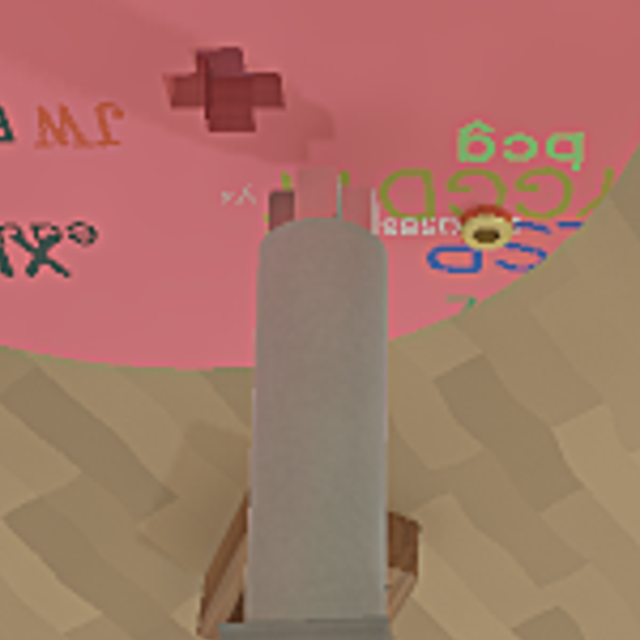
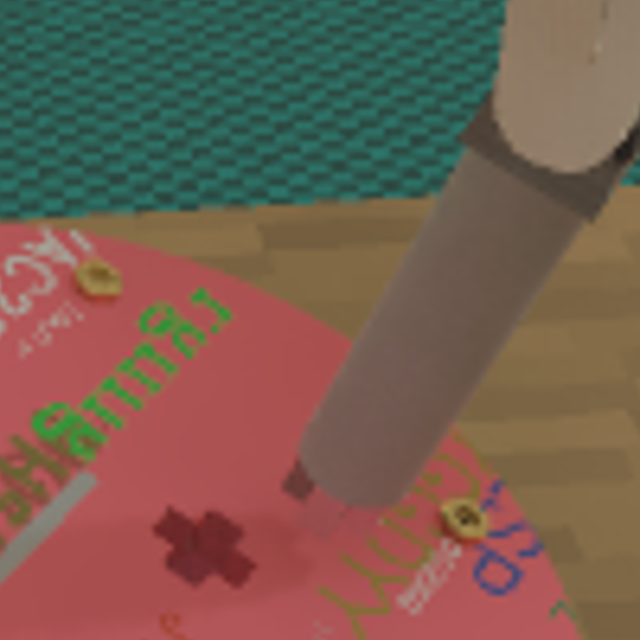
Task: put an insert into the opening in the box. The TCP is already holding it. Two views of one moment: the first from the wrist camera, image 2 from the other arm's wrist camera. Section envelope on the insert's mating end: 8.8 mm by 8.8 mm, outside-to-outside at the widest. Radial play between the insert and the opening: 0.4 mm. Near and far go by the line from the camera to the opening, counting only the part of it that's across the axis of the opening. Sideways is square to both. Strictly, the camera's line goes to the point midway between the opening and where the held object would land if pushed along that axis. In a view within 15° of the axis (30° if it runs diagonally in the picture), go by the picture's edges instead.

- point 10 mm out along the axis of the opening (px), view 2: (243, 471)
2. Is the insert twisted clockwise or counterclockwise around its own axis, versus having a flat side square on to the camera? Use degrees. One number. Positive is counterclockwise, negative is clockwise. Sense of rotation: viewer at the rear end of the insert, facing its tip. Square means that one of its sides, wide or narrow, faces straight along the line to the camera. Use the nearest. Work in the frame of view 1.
9.3
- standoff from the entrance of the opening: 5 mm
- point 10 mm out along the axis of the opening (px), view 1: (218, 192)
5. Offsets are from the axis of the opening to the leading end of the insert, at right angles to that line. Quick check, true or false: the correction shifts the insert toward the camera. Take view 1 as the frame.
True
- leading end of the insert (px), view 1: (324, 199)
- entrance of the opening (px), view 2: (204, 547)
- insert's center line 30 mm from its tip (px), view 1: (317, 519)
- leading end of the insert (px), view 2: (329, 505)
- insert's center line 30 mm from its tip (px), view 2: (483, 254)
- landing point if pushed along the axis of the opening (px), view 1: (326, 148)
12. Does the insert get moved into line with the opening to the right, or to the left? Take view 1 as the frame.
left
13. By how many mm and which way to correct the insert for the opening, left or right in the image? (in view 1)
9 mm left
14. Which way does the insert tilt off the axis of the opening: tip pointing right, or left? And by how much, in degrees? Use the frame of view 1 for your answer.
left, 0.6 degrees
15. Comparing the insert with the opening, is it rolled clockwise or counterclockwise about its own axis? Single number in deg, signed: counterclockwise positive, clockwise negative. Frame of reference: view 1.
3.3
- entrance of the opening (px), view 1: (224, 91)
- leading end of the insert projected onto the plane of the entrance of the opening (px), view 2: (306, 544)
